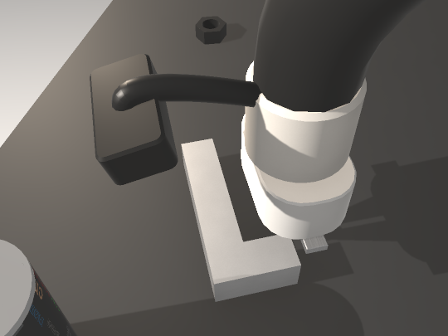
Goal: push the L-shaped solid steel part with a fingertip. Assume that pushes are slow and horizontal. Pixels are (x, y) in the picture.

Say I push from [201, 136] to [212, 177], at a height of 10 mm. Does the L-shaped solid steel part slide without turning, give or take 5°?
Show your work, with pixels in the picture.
In the picture, it goes mostly down.
The center of mass is at [224, 222].
The push's line passes through the center of mass.
Pushing down, through the center of mass, slides it with almost no turn.
Answer: Yes
